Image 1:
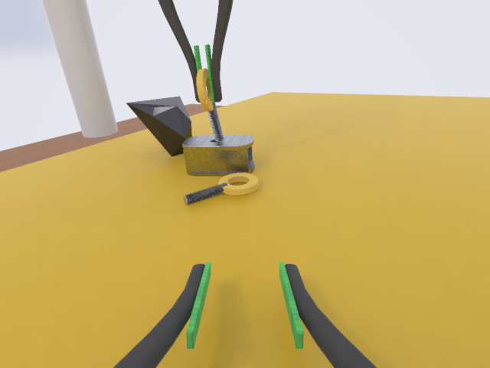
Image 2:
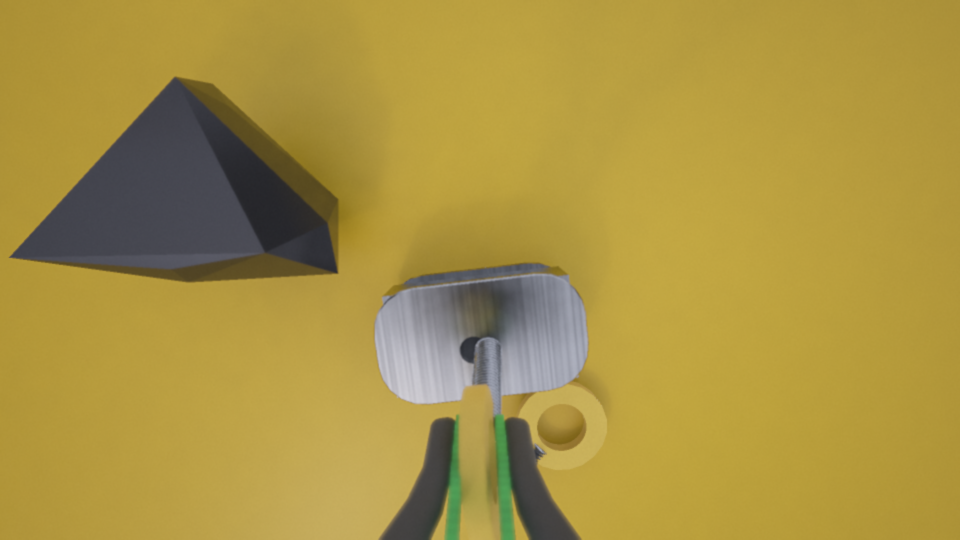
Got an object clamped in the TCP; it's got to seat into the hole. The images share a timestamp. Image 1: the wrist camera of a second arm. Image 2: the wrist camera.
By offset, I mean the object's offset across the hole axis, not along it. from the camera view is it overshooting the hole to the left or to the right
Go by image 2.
to the right
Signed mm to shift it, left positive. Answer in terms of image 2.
4.4 mm
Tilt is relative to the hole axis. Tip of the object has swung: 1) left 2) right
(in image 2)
2
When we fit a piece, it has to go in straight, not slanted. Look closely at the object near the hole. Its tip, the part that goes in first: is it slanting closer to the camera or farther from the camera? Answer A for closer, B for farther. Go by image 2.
A
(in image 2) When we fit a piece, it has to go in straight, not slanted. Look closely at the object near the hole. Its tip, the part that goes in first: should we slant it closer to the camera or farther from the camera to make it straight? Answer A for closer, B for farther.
B
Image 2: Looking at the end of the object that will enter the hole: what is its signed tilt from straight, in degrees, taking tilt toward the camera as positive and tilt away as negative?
15.2°
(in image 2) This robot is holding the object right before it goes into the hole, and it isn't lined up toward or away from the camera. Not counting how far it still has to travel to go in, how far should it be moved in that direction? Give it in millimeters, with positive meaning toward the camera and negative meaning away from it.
-0.8 mm
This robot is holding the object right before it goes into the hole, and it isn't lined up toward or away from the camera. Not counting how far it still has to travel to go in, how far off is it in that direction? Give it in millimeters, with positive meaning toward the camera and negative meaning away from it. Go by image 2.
+0.8 mm
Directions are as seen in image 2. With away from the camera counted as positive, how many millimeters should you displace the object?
0.8 mm
